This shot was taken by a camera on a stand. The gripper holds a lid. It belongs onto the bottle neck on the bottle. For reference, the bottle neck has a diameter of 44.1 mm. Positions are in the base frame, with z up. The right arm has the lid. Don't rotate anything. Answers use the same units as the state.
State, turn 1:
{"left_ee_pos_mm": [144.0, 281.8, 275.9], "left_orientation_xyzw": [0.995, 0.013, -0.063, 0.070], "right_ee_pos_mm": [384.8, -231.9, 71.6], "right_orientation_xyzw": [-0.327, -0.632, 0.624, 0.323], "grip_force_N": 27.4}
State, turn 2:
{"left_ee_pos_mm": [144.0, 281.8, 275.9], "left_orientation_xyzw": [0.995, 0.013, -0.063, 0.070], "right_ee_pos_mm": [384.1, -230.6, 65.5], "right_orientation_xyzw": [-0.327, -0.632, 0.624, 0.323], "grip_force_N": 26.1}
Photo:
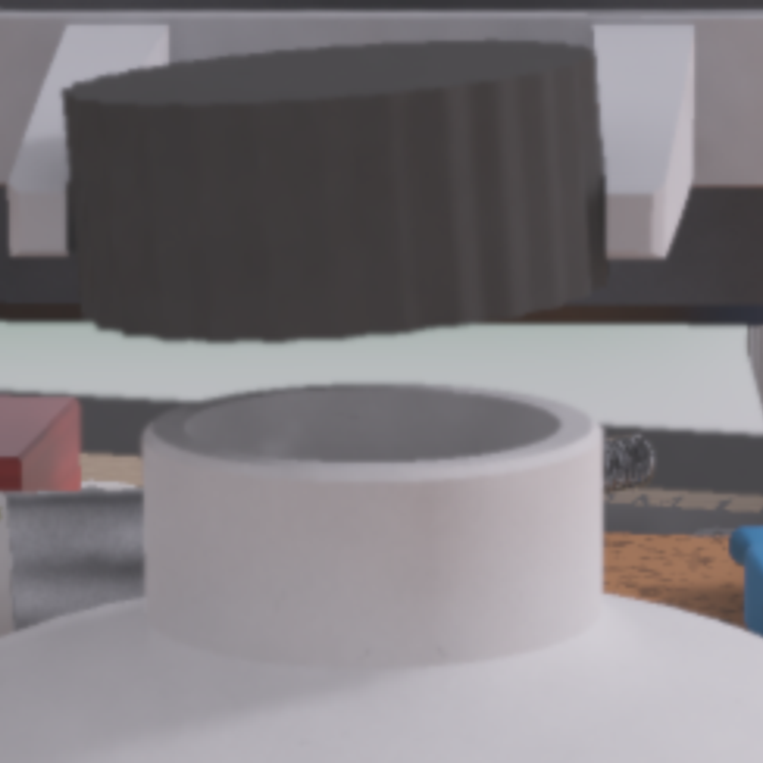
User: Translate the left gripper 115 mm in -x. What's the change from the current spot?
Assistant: [-115.0, 0.0, 0.0]
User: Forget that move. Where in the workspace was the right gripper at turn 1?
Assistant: [384.8, -231.9, 71.6]
